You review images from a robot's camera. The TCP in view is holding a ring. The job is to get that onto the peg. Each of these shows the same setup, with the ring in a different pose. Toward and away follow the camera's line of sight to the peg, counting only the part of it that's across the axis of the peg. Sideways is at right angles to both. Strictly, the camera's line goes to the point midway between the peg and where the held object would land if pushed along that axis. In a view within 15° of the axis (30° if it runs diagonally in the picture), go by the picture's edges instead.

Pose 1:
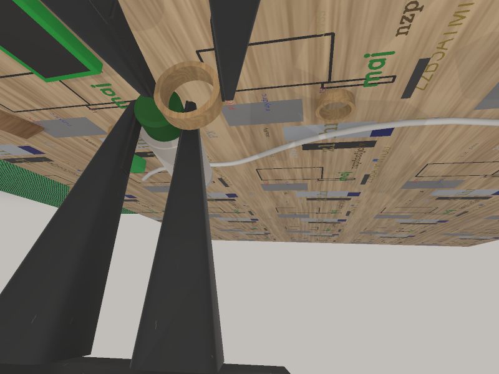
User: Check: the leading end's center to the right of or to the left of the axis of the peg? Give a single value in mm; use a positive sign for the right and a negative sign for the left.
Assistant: 17.7
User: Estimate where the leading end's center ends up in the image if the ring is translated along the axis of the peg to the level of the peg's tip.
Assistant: (194, 104)

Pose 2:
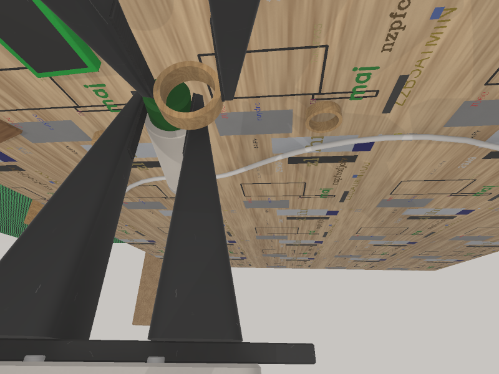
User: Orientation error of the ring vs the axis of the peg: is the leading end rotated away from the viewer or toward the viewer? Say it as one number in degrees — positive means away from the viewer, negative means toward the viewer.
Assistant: 5
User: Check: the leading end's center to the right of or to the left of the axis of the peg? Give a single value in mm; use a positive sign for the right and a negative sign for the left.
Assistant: 12.0
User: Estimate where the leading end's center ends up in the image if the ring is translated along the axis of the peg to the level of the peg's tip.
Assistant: (192, 105)

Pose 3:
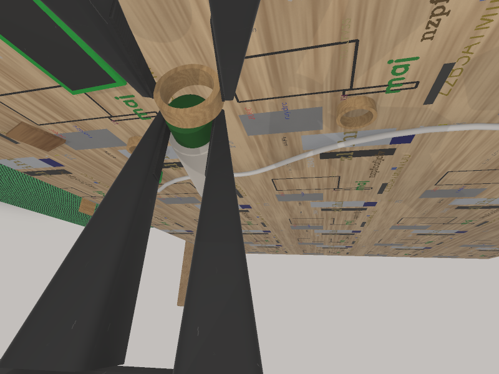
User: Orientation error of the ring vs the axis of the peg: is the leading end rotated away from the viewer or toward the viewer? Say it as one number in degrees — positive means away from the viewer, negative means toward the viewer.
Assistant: -8
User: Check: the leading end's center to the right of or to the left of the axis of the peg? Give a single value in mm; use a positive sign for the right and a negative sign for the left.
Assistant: 4.1
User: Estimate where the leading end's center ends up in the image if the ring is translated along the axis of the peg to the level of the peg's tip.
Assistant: (194, 108)

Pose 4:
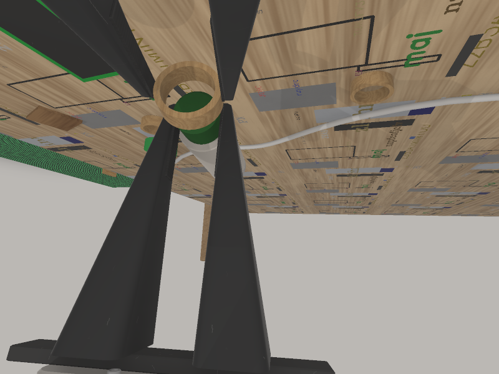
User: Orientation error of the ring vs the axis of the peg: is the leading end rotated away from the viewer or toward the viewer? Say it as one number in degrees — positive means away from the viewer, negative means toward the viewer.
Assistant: -3
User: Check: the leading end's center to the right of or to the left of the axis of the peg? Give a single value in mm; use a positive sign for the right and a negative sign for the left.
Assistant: 1.1
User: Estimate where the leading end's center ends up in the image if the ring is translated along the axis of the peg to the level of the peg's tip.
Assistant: (194, 106)

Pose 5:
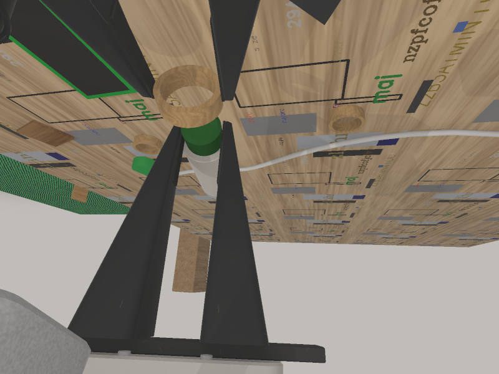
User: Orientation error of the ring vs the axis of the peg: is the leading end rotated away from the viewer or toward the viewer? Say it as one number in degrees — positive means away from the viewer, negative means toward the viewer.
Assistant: -10
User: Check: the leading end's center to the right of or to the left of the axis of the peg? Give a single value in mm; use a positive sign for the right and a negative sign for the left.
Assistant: -1.2
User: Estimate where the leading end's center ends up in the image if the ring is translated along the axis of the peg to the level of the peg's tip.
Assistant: (200, 130)

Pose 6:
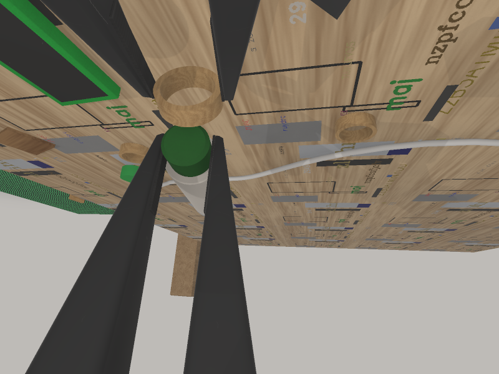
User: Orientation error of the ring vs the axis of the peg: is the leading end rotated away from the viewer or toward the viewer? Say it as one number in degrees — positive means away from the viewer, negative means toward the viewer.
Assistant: -13
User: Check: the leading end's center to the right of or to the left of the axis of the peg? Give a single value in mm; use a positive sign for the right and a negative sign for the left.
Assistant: 10.0
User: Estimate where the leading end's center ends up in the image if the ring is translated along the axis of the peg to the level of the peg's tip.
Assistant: (192, 108)

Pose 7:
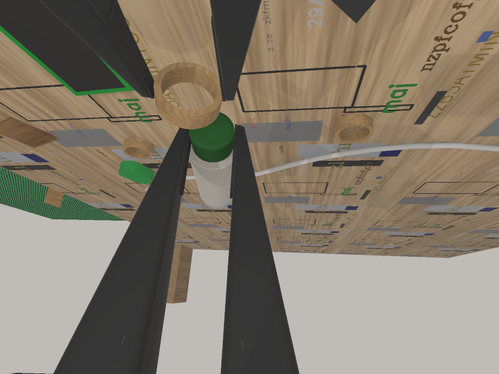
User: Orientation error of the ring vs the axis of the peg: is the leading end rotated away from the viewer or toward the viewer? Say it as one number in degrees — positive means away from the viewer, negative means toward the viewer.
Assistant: -2
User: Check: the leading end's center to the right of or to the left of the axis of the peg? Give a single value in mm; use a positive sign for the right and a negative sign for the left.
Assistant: -9.7
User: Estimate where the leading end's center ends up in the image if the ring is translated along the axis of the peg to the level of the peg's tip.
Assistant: (191, 115)

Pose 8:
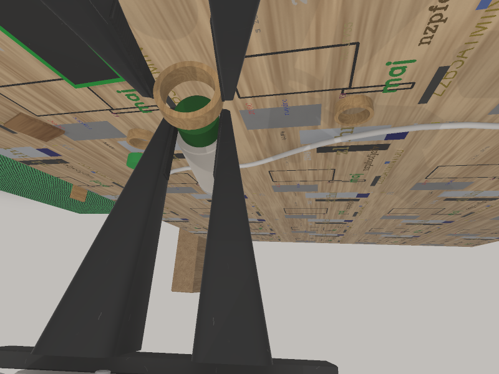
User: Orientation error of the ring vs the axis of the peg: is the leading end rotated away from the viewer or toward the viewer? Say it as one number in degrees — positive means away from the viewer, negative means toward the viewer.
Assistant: 0
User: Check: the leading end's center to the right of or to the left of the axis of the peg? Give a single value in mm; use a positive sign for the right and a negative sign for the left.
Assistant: 0.0
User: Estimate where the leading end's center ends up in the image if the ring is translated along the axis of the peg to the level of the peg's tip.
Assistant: (195, 112)
